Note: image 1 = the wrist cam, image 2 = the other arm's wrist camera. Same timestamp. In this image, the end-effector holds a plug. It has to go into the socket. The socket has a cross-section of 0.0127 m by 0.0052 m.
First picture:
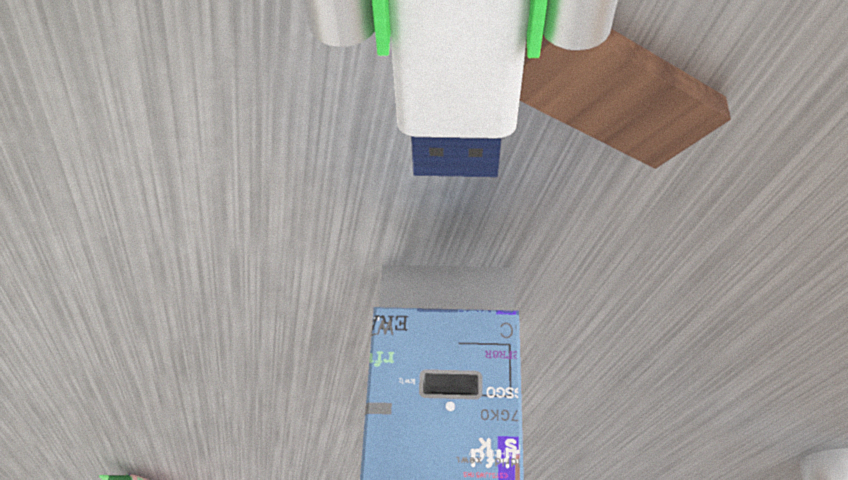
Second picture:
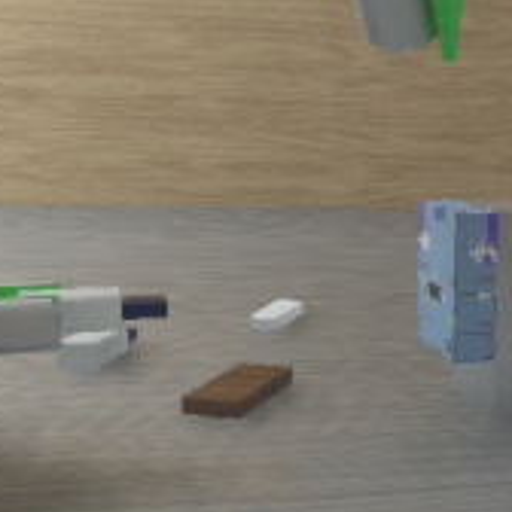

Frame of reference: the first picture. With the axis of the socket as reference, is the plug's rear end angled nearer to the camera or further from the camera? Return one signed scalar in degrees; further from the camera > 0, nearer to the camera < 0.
0
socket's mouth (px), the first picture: (450, 384)
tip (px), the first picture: (455, 164)
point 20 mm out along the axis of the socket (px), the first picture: (451, 348)
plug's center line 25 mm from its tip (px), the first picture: (458, 32)
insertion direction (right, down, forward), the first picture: [0.02, 0.53, 0.85]
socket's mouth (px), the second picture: (433, 291)
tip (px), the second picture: (166, 305)
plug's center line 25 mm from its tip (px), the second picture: (70, 311)
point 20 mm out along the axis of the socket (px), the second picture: (374, 294)
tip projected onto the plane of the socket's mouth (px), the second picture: (433, 291)
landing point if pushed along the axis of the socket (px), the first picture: (450, 383)
